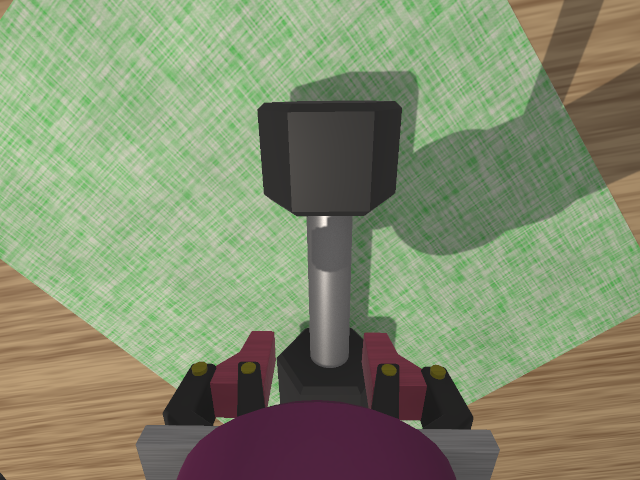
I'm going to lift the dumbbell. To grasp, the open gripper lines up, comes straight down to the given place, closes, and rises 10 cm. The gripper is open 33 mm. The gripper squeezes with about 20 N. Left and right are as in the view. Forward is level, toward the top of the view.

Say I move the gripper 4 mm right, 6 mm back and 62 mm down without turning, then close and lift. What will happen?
It slips out of the fingers as they lift.

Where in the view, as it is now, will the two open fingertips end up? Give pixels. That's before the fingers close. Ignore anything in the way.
[296, 279] and [356, 279]

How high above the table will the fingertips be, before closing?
33 mm
